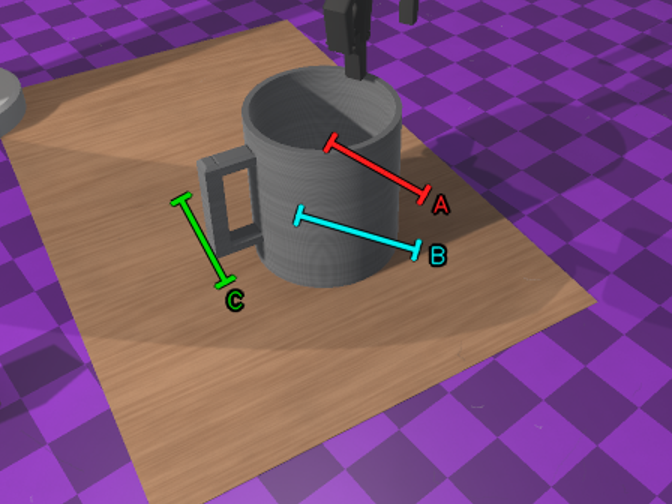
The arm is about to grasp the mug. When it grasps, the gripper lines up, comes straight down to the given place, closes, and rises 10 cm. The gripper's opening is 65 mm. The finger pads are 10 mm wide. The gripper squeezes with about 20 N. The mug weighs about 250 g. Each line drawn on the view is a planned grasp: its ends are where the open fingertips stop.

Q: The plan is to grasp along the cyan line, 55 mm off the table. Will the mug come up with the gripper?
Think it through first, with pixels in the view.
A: Open fingertips: (298, 215) and (416, 250)
Way in: a finger hits the mug at (298, 152).
Answer: No.
